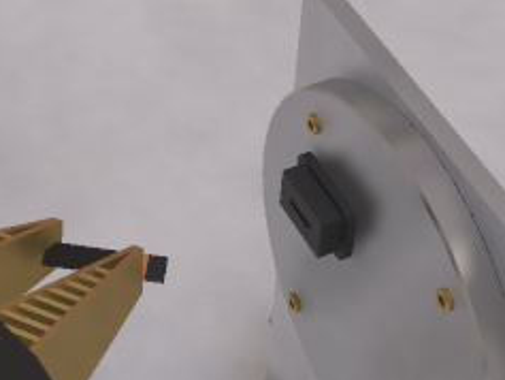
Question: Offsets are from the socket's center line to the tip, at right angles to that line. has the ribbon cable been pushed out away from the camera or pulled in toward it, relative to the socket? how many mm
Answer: pushed out away from the camera, 3 mm
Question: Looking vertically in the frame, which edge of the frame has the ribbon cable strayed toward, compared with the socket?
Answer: The bottom edge
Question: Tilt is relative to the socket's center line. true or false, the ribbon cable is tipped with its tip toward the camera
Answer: true
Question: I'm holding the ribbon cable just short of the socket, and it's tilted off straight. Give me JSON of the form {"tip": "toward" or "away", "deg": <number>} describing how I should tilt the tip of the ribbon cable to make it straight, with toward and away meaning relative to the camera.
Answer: {"tip": "away", "deg": 20}
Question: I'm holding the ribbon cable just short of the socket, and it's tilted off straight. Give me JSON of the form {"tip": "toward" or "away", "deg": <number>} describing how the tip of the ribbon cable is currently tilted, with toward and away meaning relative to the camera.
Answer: {"tip": "toward", "deg": 20}
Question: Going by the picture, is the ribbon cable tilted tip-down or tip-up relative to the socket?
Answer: tip-down
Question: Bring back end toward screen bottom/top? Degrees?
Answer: Toward screen bottom, 27°
